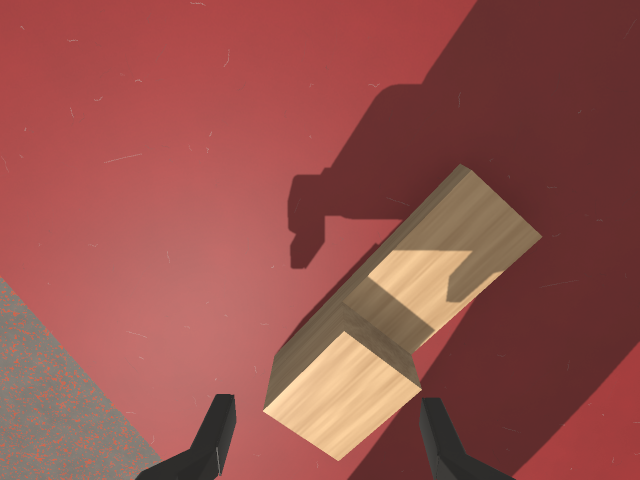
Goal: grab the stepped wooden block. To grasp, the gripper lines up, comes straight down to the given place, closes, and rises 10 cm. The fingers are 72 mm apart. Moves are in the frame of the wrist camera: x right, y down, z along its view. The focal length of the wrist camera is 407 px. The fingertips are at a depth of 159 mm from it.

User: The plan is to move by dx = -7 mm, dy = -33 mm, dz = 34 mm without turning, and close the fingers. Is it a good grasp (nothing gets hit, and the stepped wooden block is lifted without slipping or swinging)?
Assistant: No

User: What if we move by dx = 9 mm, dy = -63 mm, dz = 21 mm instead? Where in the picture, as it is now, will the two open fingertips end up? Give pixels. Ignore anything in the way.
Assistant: (264, 247) and (428, 248)

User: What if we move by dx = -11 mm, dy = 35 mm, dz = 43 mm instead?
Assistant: (231, 442) and (376, 445)

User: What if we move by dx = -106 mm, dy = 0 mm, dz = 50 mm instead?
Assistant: (49, 367) and (188, 369)

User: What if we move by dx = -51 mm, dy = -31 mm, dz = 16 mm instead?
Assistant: (124, 320) and (290, 322)

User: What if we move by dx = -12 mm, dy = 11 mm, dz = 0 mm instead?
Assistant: (205, 435) and (390, 438)

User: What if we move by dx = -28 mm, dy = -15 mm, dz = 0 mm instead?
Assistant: (163, 368) and (347, 371)
